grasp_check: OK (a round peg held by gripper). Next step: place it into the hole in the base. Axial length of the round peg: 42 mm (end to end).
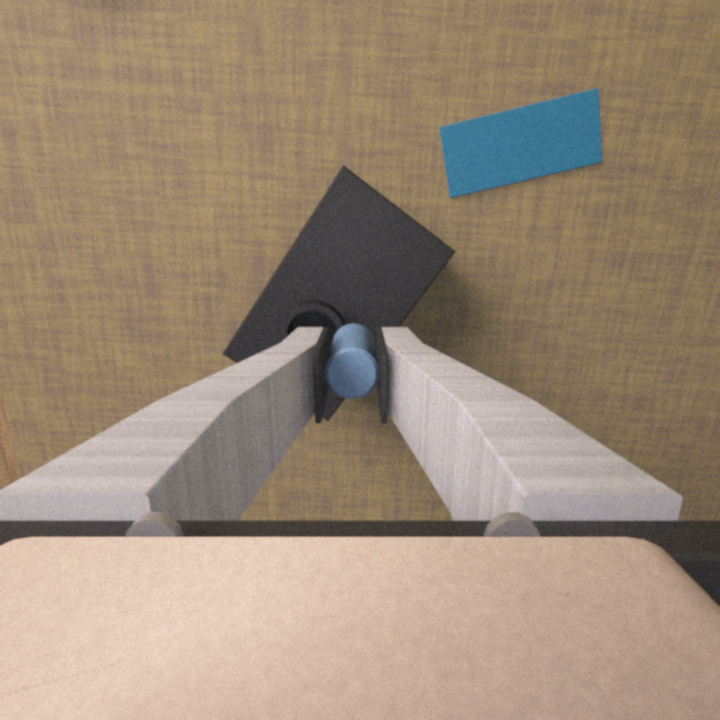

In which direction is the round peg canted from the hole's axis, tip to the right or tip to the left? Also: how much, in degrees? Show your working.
Tip at [353, 343]
30 mm back along its center line: [352, 364]
If it were straight, that would be at [353, 366]
The difference has a component of 0.7 px to the left
At about 2.94 px/mm, that's 0.7 / 2.94 = 0.2 mm
Its tail end leans asin(0.2 / 30) = 0° that way
=> 0 degrees
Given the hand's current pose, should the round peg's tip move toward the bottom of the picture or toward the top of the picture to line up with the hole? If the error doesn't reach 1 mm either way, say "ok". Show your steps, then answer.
Tip at [353, 343], hole at [312, 335]
Gap along the axis ≈ 2.4 mm
Pushed straight in, it lands at [353, 342]
Its miss has a component of 6.3 px toward the bottom of the picture
Scale that way ≈ 2.36 px/mm
Offset = 6.3 / 2.36 = 2.7 mm
=> Up
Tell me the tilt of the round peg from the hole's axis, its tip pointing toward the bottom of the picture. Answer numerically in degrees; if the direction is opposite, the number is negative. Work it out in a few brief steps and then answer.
Tip at [353, 343]
30 mm back along its center line: [352, 364]
If it were straight, that would be at [353, 366]
The difference has a component of 2.4 px toward the top of the picture
At about 2.8 px/mm, that's 2.4 / 2.8 = 0.9 mm
Its tail end leans asin(0.9 / 30) = 2° that way, so its tip points toward the bottom of the picture
=> 2
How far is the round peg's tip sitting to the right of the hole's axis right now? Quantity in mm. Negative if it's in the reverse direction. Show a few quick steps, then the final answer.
Tip at [353, 343], hole at [312, 335]
Gap along the axis ≈ 2.4 mm
Pushed straight in, it lands at [353, 342]
Its miss has a component of 41.1 px to the right
Scale that way ≈ 2.43 px/mm
Offset = 41.1 / 2.43 = 16.9 mm
=> 16.9
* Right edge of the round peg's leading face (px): [372, 343]
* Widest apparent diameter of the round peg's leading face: 37 px
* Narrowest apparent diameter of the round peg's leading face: 35 px
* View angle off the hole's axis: 15 degrees
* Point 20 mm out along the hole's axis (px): [307, 349]
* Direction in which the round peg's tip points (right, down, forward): [0.00, -0.27, 0.96]
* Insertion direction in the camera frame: [-0.01, -0.29, 0.96]
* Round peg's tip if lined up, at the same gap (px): [311, 337]
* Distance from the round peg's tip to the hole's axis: 17.1 mm
